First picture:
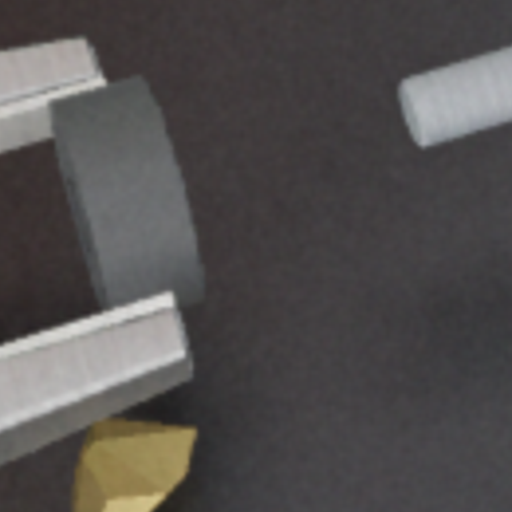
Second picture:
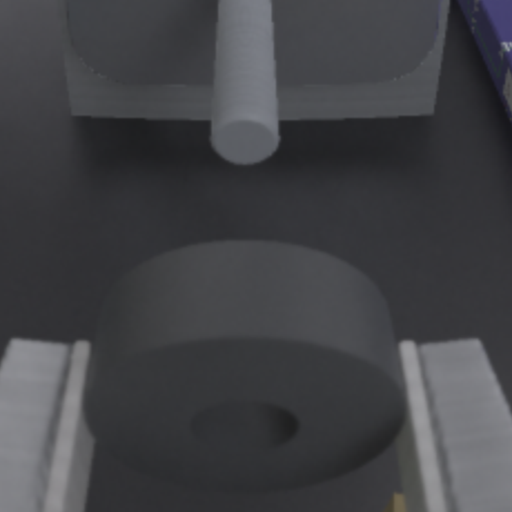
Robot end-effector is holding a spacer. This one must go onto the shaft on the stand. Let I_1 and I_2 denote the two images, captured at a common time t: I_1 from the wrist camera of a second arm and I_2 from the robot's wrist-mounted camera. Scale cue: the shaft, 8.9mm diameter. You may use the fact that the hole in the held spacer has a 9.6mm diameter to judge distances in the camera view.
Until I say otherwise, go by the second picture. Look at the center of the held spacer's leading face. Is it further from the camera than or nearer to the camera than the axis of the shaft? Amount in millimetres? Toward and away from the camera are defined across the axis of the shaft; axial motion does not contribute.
0 mm
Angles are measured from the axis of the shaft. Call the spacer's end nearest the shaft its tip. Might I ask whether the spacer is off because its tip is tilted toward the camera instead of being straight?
No
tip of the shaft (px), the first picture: (410, 114)
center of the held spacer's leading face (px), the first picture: (171, 187)
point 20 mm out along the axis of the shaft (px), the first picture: (258, 161)
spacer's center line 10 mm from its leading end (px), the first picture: (92, 210)
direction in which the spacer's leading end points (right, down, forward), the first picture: [0.94, -0.25, 0.23]
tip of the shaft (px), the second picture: (244, 142)
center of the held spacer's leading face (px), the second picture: (244, 334)
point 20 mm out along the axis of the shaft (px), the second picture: (244, 255)
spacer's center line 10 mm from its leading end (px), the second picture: (244, 413)
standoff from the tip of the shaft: 31 mm
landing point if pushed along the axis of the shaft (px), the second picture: (244, 141)
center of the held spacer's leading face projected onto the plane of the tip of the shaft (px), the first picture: (410, 114)
